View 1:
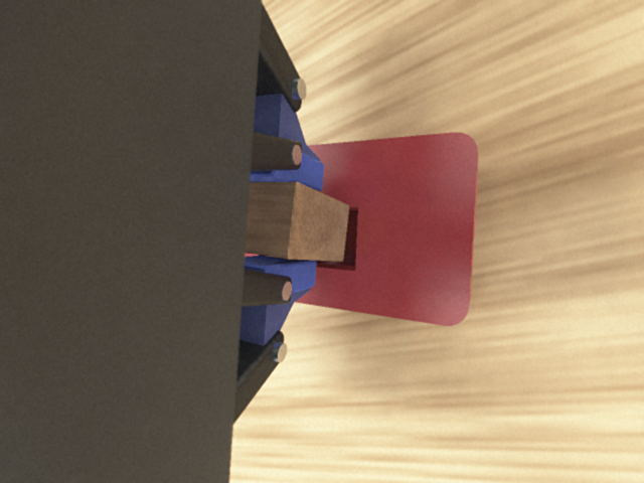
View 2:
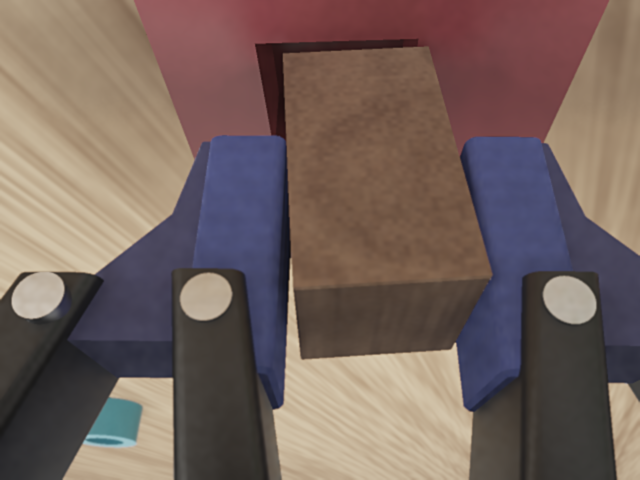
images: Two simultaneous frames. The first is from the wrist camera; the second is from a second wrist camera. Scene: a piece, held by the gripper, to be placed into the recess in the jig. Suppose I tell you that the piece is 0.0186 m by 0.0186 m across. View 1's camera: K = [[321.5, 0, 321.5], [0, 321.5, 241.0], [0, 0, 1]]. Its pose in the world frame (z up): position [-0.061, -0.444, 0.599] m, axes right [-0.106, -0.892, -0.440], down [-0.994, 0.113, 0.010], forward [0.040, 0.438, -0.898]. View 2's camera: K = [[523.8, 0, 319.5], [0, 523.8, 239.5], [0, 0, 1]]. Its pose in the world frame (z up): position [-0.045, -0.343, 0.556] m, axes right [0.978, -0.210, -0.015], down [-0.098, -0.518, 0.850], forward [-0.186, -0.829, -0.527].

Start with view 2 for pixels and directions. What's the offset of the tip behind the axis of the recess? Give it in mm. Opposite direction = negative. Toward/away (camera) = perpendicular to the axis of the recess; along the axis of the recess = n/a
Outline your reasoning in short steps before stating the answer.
View 2: tip at (352, 104), recess at (337, 102)
View 1: tip at (321, 231), recess at (328, 237)
Let g be the gap along the axis, d the offset away from view 2's camera, and s the offset to the right in view 2
s ≈ 2.2 mm
In view 2 it looks 0.3 mm out along the axis: 0.69 g + 0.73 d - 0.01 s = 0.3
In view 1 it looks 2.2 mm out along the axis: 0.42 g - 0.91 d - 0.04 s = 2.2
Solving: g = 2.1 mm, d = -1.5 mm
Answer: -1.5

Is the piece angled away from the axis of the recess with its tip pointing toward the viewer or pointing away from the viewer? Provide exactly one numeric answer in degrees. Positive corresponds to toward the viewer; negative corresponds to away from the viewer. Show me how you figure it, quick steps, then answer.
Tip at (352, 104)
30 mm back along its center line: (379, 292)
If it were straight, that would be at (357, 295)
The difference has a component of 2.0 px toward the viewer
At about 3.95 px/mm, that's 2.0 / 3.95 = 0.5 mm
Its back end leans asin(0.5 / 30) = 1° that way, so its tip points away from the viewer
Answer: -1

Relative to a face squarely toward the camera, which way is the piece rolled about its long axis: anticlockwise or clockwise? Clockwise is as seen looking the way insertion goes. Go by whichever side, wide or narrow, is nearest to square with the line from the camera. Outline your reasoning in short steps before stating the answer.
Across its tip, its midline runs from (287, 107) to (417, 101)
Square to the camera, that would run from (288, 115) to (418, 93)
So it's rolled about 9° clockwise
Answer: clockwise

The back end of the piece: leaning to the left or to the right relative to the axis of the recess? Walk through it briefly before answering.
Tip at (352, 104)
30 mm back along its center line: (379, 292)
If it were straight, that would be at (357, 295)
The difference has a component of 22.0 px to the right
At about 9.0 px/mm, that's 22.0 / 9.0 = 2.4 mm
Its back end leans asin(2.4 / 30) = 5° that way, so its tip points to the left
Answer: right

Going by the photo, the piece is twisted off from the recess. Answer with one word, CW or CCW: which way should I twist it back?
CCW

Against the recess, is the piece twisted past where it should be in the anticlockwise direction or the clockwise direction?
clockwise
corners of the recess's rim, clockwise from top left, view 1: (302, 207), (358, 207), (355, 270), (300, 265)
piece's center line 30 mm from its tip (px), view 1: (269, 219)
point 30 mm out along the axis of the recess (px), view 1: (280, 237)
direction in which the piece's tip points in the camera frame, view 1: [0.45, 0.07, 0.89]
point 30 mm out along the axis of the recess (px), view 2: (338, 285)
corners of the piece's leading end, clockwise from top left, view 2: (282, 52), (428, 45), (408, 146), (290, 152)
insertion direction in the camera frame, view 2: [0.01, -0.85, 0.53]
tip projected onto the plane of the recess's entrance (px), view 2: (352, 94)
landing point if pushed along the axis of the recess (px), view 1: (324, 231)
